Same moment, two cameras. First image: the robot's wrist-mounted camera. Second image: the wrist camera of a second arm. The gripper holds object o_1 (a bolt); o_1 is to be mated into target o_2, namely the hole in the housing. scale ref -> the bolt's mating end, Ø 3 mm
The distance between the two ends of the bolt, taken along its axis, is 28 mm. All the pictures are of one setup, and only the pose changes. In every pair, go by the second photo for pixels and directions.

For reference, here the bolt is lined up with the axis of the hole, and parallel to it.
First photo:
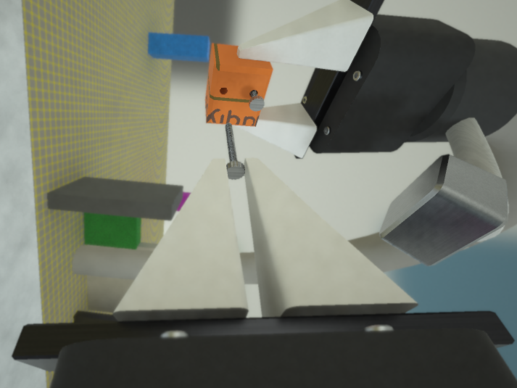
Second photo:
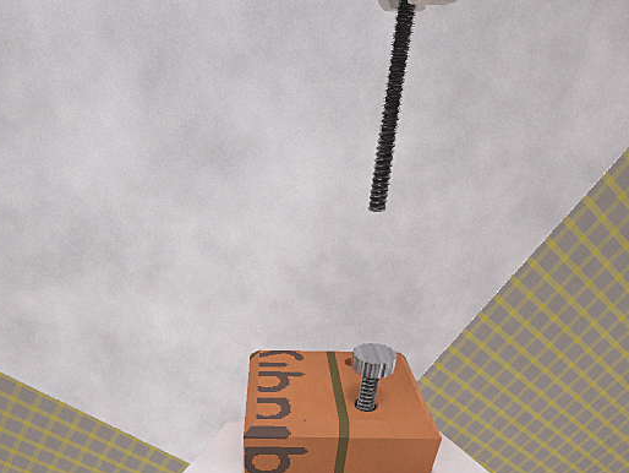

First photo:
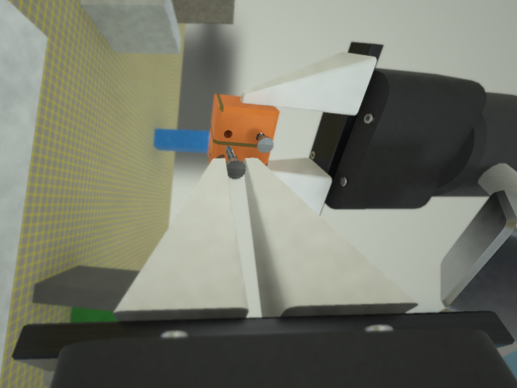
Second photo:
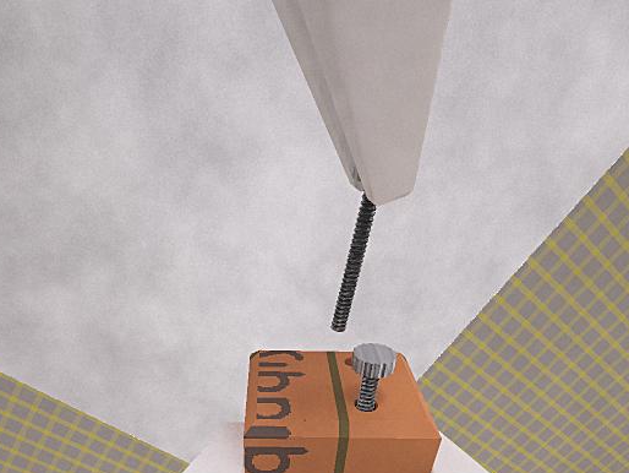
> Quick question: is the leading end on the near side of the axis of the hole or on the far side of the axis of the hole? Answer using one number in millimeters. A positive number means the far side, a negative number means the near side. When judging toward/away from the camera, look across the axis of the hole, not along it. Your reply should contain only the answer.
-0.8
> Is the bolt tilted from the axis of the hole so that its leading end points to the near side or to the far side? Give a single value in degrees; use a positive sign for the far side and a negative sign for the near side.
-3.1

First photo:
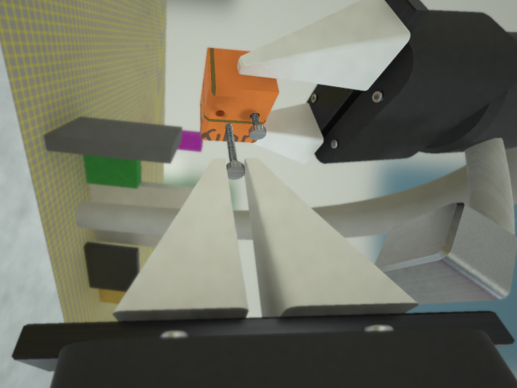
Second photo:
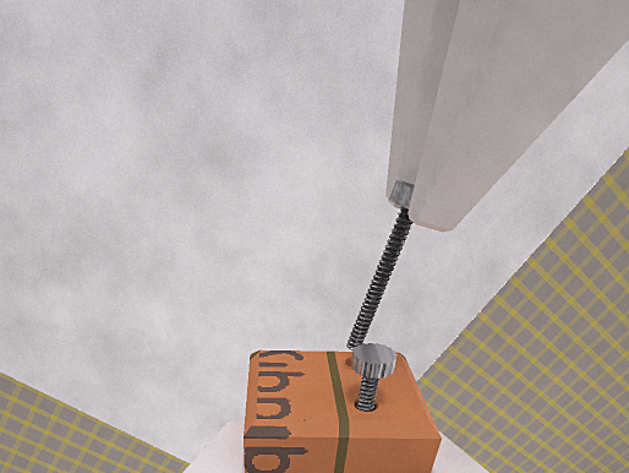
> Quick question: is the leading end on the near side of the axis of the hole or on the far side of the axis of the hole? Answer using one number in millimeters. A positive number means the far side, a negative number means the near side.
-3.8
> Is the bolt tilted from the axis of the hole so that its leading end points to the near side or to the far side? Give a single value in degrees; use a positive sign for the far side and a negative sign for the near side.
-4.0

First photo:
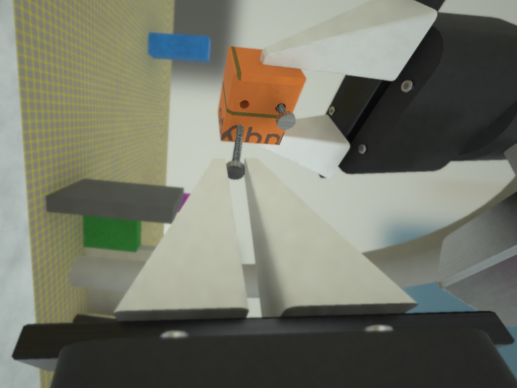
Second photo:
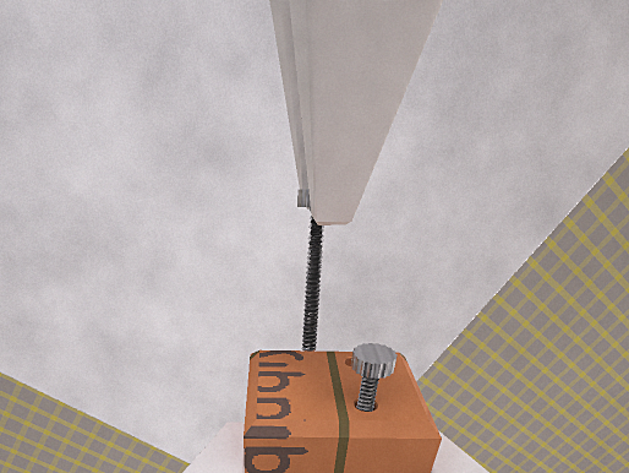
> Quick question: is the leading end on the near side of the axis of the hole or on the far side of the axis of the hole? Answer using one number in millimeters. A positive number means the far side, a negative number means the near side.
-1.5
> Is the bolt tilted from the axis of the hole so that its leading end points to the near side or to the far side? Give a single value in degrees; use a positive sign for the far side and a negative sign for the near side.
-11.5
